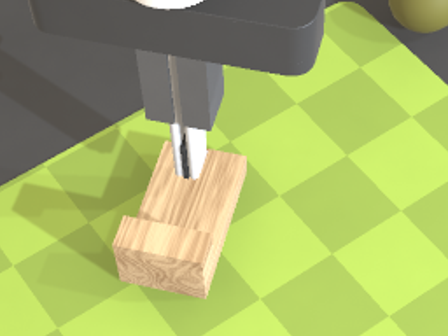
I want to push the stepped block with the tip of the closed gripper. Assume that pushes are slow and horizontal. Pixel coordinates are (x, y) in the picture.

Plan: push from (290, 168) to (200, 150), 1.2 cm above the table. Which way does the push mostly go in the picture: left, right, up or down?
left

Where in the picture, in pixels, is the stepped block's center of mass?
(179, 225)

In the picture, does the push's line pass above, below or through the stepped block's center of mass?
Above it

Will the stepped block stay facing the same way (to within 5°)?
No.
